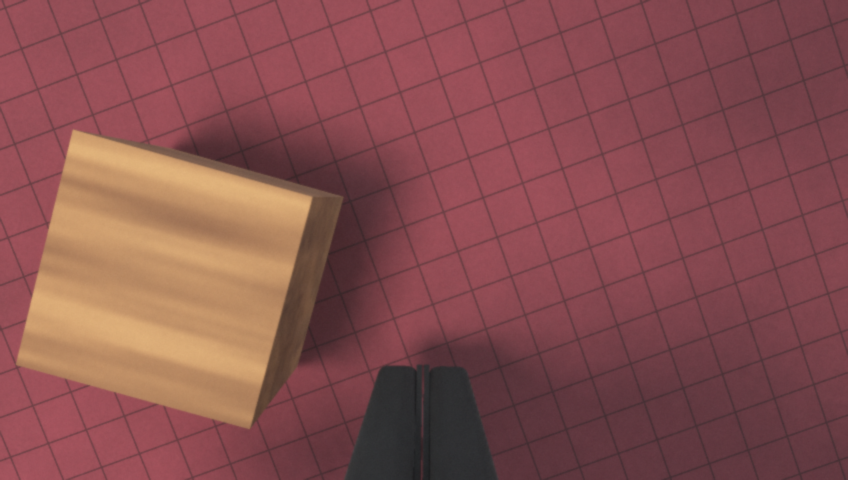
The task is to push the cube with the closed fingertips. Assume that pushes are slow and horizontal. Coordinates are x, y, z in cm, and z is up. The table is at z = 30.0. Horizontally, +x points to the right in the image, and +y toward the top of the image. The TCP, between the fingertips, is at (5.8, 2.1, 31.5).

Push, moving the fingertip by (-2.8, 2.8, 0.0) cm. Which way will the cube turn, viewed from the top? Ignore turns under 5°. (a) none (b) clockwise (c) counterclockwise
c
